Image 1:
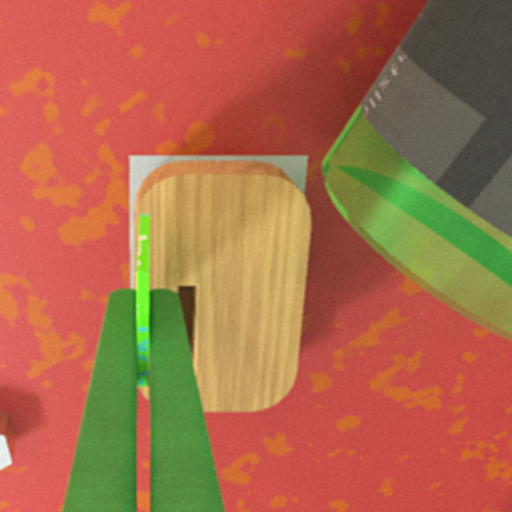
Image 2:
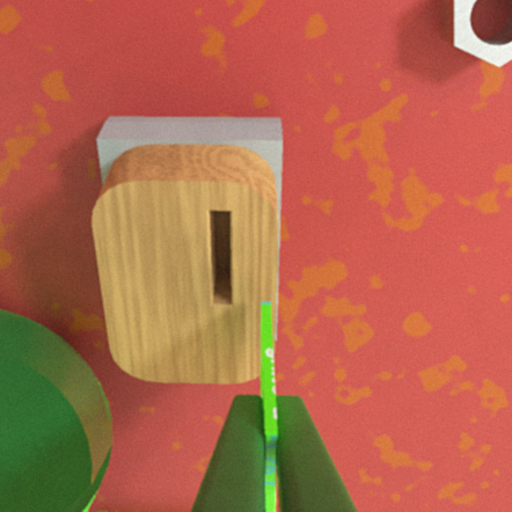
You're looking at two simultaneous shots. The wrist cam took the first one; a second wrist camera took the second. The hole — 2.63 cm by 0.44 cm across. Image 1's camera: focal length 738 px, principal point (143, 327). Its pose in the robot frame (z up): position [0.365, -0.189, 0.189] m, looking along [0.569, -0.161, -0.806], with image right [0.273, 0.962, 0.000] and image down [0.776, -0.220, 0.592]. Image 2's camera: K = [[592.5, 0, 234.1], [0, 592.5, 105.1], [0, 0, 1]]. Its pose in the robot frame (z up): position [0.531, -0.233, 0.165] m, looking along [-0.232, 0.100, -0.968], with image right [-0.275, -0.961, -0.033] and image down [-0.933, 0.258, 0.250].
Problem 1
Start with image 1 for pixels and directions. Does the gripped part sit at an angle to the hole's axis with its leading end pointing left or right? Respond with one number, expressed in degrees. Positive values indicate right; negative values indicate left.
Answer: 1
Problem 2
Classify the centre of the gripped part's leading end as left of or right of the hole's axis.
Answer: Left
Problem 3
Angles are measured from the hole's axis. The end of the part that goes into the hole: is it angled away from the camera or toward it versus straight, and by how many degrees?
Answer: Toward the camera, 3°
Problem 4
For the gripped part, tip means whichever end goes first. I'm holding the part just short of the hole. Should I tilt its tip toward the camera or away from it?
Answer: Away from the camera.
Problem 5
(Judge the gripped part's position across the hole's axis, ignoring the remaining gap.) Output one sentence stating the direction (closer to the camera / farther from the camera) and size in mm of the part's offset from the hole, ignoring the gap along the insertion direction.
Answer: The part is 20.5 mm closer to the camera.
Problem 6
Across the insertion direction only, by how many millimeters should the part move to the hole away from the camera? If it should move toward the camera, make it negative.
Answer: +20.5 mm
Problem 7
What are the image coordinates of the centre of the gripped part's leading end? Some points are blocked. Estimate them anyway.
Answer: (144, 265)
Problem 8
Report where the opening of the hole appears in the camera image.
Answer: (186, 337)
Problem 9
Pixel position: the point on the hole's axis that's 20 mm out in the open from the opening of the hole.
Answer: (191, 376)
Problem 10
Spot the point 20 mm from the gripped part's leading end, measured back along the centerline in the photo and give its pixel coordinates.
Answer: (143, 303)
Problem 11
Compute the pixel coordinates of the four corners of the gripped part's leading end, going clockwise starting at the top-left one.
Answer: (140, 213), (149, 213), (149, 313), (140, 313)
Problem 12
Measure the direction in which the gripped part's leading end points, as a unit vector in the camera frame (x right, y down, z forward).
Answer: [0.01, -0.46, 0.89]
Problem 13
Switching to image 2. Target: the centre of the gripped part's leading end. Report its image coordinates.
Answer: (265, 342)
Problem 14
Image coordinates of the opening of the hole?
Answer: (220, 260)
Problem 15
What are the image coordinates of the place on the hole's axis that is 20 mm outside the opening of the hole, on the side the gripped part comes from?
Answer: (215, 332)
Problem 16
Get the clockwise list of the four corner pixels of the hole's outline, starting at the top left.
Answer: (209, 211), (230, 212), (231, 305), (212, 305)
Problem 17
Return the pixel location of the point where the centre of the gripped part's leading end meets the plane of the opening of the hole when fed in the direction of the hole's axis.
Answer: (265, 327)
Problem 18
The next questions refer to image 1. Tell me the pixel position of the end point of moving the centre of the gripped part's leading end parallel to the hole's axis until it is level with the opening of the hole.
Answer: (144, 259)
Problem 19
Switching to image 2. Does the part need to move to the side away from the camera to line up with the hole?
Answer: No
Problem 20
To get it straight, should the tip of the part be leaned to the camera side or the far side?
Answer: Lean it 3° to the camera side.
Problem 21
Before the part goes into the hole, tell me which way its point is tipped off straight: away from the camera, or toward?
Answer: Away
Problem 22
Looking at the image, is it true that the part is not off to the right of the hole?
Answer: No
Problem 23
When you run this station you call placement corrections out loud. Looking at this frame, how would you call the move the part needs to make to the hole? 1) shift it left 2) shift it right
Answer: 1
